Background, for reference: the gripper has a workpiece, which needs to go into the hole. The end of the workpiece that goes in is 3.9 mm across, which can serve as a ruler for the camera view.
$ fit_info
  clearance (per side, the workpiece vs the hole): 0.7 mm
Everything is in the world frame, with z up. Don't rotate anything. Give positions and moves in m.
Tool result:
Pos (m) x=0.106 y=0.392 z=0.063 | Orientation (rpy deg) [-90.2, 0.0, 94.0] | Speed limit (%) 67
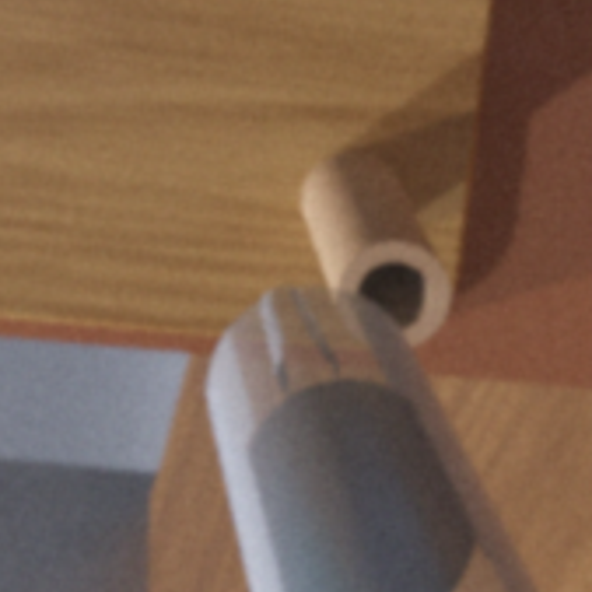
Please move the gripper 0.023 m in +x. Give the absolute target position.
x=0.129 y=0.392 z=0.063
